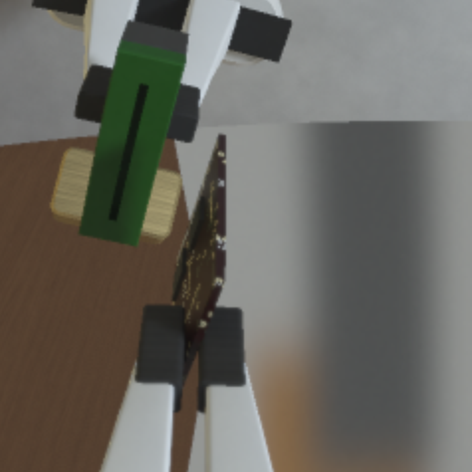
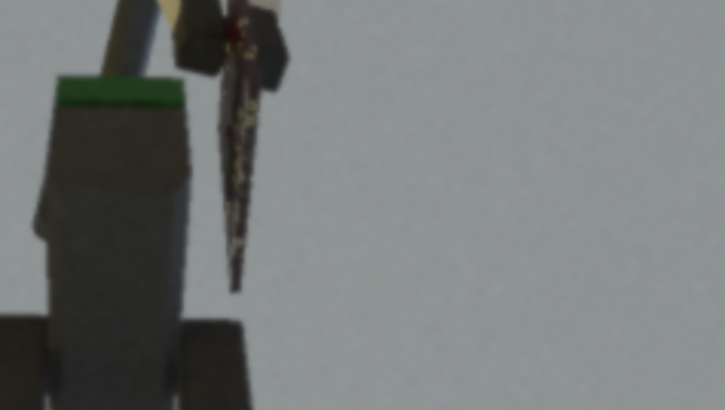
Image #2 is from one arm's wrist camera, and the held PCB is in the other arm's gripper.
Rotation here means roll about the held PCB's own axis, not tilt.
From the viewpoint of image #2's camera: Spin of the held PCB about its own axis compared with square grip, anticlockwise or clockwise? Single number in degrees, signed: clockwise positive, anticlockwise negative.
-13

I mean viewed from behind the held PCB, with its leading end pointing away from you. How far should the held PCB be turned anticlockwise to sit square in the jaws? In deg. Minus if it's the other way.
+13
